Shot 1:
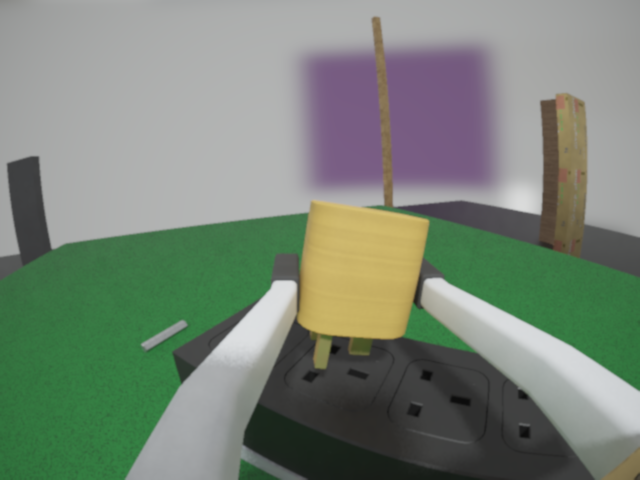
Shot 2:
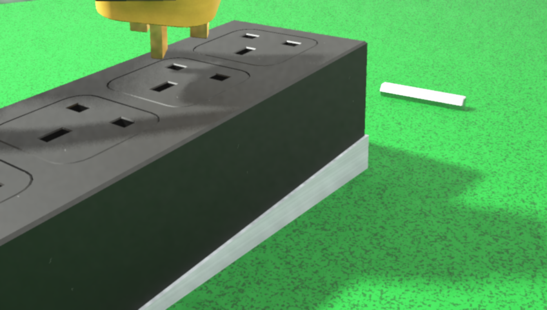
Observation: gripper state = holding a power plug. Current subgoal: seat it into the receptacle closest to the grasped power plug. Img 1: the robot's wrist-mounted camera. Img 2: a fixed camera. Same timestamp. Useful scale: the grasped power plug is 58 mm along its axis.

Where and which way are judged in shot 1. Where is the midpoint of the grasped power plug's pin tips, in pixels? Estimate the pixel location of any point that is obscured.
[340, 352]
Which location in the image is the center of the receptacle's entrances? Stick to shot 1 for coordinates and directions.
[342, 368]
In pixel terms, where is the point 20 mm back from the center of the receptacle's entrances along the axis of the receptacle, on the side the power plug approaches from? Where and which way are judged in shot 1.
[344, 331]
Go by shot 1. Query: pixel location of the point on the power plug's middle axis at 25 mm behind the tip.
[351, 294]
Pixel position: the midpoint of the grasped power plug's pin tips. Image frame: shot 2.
[164, 44]
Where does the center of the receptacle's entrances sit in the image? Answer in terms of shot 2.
[178, 79]
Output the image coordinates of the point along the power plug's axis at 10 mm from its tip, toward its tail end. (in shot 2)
[163, 18]
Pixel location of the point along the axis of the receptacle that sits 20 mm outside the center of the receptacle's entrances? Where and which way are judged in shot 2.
[171, 25]
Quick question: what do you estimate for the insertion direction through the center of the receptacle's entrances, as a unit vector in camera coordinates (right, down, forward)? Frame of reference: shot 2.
[0.05, 0.88, 0.47]
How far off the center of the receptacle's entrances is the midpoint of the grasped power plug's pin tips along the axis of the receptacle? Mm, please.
13 mm
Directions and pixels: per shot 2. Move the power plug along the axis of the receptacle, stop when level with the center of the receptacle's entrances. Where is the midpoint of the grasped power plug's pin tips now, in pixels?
[168, 78]
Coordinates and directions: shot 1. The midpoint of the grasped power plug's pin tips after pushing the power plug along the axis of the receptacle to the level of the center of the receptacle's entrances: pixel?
[338, 374]
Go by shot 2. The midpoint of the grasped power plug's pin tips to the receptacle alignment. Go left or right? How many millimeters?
right, 3 mm
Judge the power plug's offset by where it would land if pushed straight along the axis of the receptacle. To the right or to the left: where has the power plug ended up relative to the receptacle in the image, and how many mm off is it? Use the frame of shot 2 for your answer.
To the left, 3 mm
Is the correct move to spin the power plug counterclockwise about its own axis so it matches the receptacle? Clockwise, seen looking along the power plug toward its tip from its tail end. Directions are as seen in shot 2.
no
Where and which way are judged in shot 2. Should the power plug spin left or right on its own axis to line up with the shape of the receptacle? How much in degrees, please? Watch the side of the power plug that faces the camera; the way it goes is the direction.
left, 33°
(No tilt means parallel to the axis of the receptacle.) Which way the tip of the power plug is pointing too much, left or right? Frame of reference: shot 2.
It points too much to the left.
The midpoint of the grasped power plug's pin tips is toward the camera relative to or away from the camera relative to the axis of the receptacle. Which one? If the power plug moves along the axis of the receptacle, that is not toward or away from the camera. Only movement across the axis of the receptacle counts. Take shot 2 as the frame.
away
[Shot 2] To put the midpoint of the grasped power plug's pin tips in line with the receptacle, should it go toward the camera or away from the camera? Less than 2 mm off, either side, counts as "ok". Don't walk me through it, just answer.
toward
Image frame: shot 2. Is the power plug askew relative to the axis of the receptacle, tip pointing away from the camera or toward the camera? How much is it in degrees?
away, 10°
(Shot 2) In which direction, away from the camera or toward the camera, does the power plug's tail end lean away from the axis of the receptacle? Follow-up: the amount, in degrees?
toward, 10°
